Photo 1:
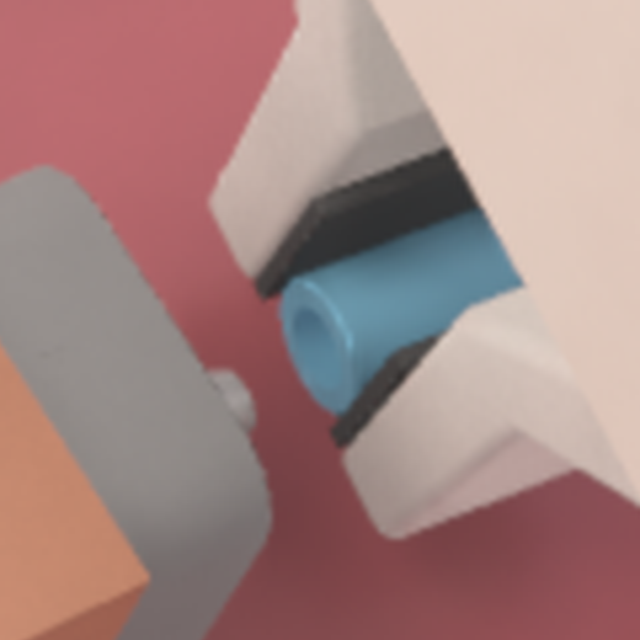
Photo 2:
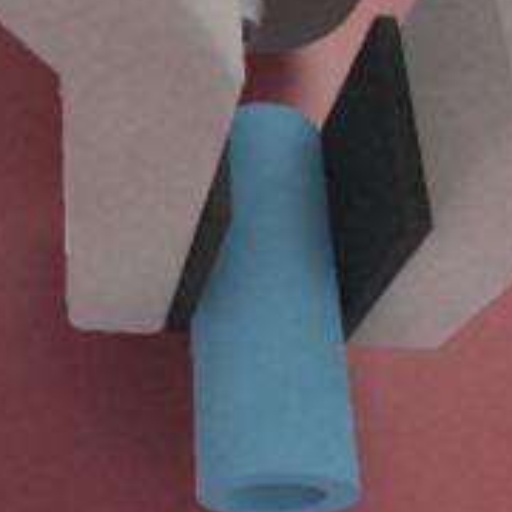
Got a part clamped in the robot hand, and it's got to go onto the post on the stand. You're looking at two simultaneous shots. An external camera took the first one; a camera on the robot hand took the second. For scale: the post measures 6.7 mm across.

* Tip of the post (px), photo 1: (235, 399)
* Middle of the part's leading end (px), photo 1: (317, 348)
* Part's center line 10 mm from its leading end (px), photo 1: (430, 304)
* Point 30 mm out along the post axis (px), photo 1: (560, 243)
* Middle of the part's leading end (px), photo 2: (252, 145)
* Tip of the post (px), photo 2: (230, 37)
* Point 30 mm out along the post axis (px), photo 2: (277, 334)
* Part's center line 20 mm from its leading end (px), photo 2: (266, 344)
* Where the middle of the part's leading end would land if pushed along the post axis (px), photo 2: (239, 62)
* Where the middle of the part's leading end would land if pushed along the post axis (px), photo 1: (214, 398)

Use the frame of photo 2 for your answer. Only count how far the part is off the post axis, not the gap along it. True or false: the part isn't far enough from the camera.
False

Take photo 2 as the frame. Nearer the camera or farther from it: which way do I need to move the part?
Nearer the camera.

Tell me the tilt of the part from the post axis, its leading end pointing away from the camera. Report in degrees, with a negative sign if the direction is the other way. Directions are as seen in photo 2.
2

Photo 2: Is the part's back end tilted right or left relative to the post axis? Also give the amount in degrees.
4° left

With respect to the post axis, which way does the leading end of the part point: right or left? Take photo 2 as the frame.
Right

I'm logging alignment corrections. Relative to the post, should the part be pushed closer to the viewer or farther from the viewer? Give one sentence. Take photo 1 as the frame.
It should be pushed closer to the viewer.

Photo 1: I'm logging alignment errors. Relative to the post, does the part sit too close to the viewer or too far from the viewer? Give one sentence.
It sits too far from the viewer.
